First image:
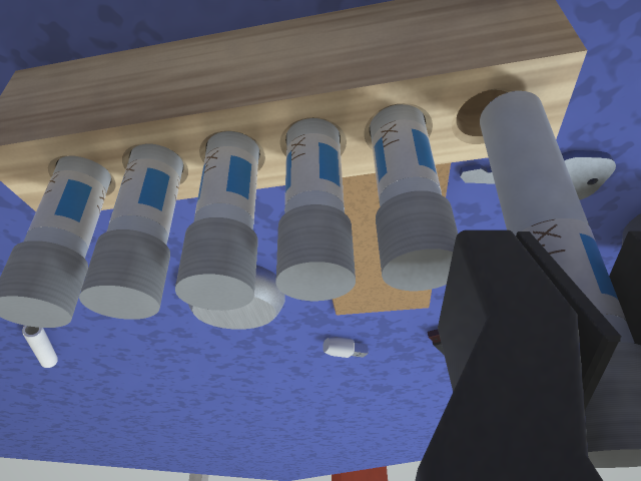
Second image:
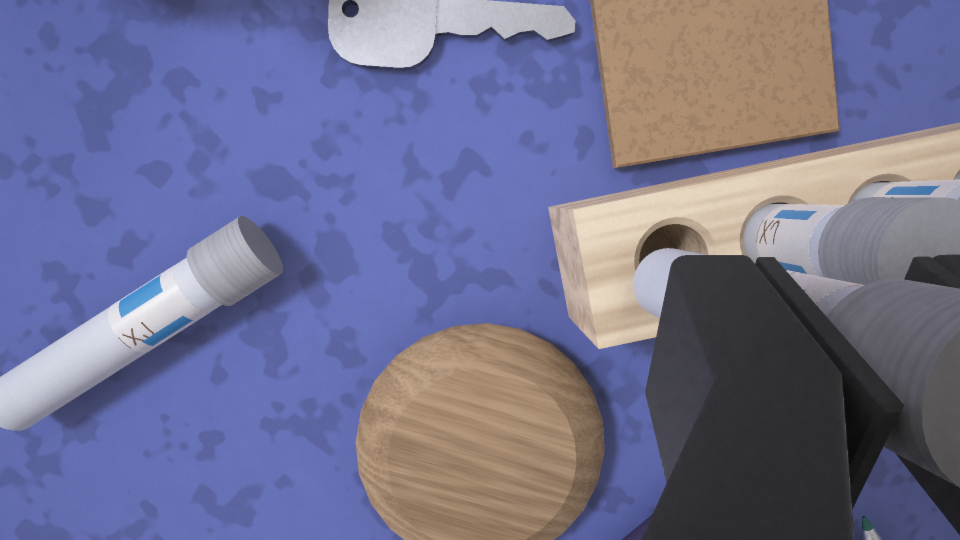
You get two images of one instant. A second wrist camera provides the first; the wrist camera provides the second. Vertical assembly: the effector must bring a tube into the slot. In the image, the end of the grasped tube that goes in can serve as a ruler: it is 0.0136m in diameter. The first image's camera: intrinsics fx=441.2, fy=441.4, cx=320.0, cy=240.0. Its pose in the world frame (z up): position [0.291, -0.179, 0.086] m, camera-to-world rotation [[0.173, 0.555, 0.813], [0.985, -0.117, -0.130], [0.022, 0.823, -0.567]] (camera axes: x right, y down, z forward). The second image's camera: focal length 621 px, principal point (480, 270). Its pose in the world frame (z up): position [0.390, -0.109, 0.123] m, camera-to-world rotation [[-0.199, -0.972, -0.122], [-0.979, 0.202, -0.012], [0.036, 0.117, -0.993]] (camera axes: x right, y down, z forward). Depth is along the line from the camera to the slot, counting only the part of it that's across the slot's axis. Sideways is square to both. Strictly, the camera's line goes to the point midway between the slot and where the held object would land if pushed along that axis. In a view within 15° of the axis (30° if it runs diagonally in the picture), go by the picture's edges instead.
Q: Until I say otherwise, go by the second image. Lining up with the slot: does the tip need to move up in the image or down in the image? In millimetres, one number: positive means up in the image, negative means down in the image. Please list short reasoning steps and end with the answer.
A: Tip at (665, 282), slot at (676, 259)
Gap along the axis ≈ 3.0 mm
Pushed straight in, it lands at (660, 280)
Its miss has a component of 24.6 px down in the image
Scale that way ≈ 5.02 px/mm
Offset = 24.6 / 5.02 = 4.9 mm
Answer: 4.9
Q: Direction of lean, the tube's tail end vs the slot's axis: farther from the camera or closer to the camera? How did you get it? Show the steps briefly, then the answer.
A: Tip at (665, 282)
50 mm back along its center line: (830, 338)
If it were straight, that would be at (808, 341)
The difference has a component of 20.3 px farther from the camera
At about 8.24 px/mm, that's 20.3 / 8.24 = 2.5 mm
Its tail end leans asin(2.5 / 50) = 3° that way, so its tip points closer to the camera
Answer: farther
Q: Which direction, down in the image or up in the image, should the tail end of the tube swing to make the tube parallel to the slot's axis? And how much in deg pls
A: 1° down
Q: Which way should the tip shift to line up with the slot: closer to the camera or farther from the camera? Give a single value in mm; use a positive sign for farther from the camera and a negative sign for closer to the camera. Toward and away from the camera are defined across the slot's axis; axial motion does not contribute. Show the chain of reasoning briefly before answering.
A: The second image: tip at (665, 282), slot at (676, 259)
The first image: tip at (509, 112), slot at (487, 118)
Let g be the gap along the axis, d the offset away from the second image's camera, and s the offset downward in the second image
s ≈ 4.9 mm
In the second image it looks -0.7 mm out along the axis: 0.35 g + 0.94 d - 0.05 s = -0.7
In the first image it looks 0.8 mm out along the axis: 0.7 g - 0.56 d - 0.45 s = 0.8
Solving: g = 3.0 mm, d = -1.6 mm
Answer: 1.6
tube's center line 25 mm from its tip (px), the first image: (535, 195)
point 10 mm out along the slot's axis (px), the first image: (497, 147)
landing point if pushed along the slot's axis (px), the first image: (506, 104)
